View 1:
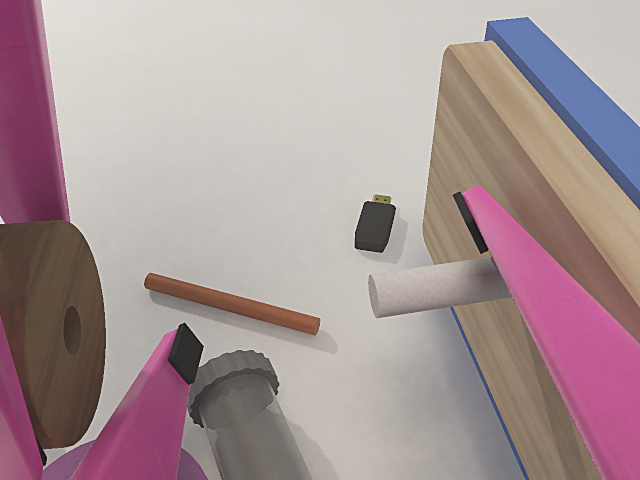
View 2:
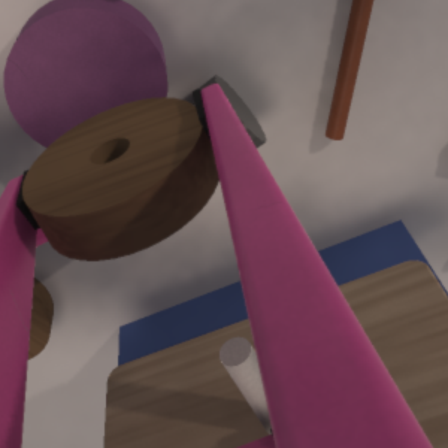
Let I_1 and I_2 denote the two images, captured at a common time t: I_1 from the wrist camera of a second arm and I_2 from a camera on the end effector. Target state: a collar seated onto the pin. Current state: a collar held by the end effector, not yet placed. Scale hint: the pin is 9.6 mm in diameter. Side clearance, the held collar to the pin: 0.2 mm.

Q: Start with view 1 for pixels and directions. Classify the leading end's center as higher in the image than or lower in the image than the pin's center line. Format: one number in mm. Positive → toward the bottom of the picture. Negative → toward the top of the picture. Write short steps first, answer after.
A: Leading end at (72, 330), pin at (373, 296)
Gap along the axis ≈ 62.2 mm
Pushed straight on, it lands at (373, 285)
Its miss has a component of 10.3 px toward the top of the picture
Scale that way ≈ 4.69 px/mm
Offset = 10.3 / 4.69 = 2.2 mm
=> -2.2
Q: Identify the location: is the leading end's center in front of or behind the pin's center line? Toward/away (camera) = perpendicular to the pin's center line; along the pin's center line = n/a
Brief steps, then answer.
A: View 1: leading end at (72, 330), pin at (373, 296)
View 2: leading end at (131, 193), pin at (235, 351)
Let g be the gap along the axis, d the offset away from view 1's camera, and s the offset downward in view 1
s ≈ -2.2 mm
In view 1 it looks 60.8 mm out along the axis: 0.98 g + 0.18 d = 60.8
In view 2 it looks -0.8 mm across the axis (right is positive): 0.86 d - 0.51 s = -0.8
Solving: g = 62.5 mm, d = -2.2 mm
=> In front
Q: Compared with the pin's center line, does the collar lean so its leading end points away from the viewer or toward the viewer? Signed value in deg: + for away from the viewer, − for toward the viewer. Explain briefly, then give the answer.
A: If it were straight, the collar would be seen about 106° from end-on
It's seen about 109° from end-on
Its rear end leans 109 - 106 = 3° away from the viewer, so its leading end points toward the viewer
=> -3
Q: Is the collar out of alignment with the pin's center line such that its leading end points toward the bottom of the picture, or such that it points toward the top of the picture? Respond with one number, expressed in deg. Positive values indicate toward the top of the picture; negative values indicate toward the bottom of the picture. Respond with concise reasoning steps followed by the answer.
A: Leading end at (72, 330)
10 mm back along its center line: (22, 334)
If it were straight, that would be at (21, 338)
The difference has a component of 3.8 px toward the top of the picture
At about 5.02 px/mm, that's 3.8 / 5.02 = 0.8 mm
Its rear end leans asin(0.8 / 10) = 5° that way, so its leading end points toward the bottom of the picture
=> -5
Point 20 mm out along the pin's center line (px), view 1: (281, 310)
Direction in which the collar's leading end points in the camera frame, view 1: [1.00, -0.07, 0.05]
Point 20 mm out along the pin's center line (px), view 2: (204, 303)
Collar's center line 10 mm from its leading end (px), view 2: (114, 160)
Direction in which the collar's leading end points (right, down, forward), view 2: [0.39, 0.83, 0.40]
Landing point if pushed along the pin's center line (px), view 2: (237, 360)
